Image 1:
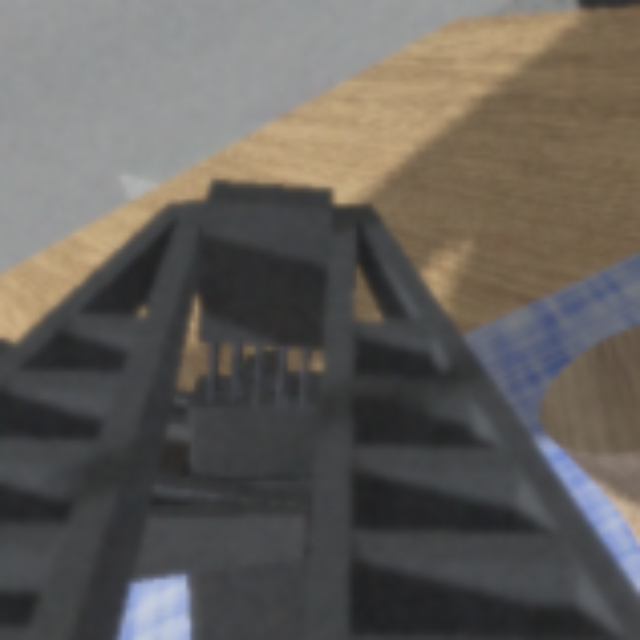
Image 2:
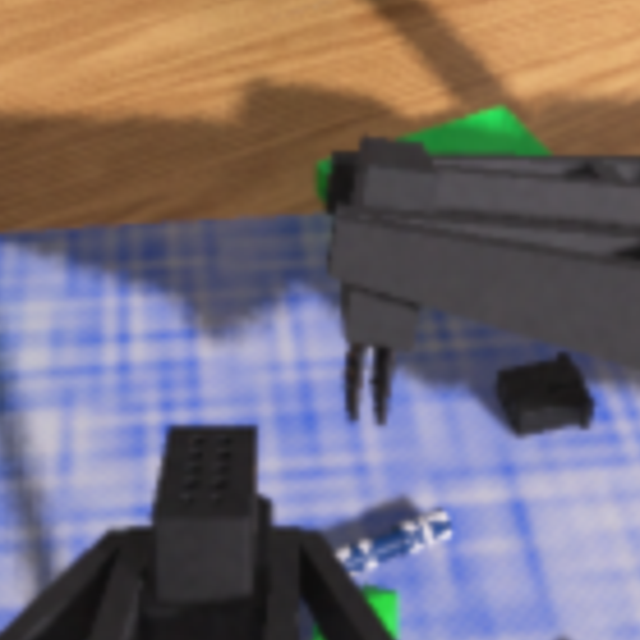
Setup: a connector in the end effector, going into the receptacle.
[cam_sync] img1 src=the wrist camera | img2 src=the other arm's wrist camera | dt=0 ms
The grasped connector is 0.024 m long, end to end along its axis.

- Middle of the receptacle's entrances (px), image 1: [258, 388]
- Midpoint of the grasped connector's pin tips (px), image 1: [257, 395]
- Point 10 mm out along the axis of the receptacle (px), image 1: [253, 308]
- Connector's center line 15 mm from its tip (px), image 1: [265, 270]
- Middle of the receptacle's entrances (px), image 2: [206, 468]
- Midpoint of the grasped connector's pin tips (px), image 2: [363, 401]
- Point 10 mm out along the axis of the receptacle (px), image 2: [204, 371]
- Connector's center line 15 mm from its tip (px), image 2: [385, 246]
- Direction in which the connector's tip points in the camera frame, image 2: [-0.12, 0.98, 0.18]
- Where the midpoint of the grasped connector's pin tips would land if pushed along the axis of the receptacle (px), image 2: [362, 458]
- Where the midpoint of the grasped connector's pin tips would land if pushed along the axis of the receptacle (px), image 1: [261, 448]
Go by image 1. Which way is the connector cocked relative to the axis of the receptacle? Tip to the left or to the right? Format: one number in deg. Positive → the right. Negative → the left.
-7
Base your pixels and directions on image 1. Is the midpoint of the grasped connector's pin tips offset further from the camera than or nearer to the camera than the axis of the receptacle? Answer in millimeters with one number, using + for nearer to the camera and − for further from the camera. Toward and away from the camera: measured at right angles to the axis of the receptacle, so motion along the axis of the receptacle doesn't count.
+14.5
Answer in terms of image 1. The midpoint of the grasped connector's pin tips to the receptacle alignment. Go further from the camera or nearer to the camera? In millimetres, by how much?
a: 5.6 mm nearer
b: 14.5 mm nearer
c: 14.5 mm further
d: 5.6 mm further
c
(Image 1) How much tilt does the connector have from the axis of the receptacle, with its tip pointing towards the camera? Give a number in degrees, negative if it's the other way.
-8
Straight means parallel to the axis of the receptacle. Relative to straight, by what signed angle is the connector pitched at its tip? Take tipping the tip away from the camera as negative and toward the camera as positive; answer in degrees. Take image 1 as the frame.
-8°
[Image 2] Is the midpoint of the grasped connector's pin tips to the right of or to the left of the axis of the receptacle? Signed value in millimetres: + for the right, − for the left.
+14.5
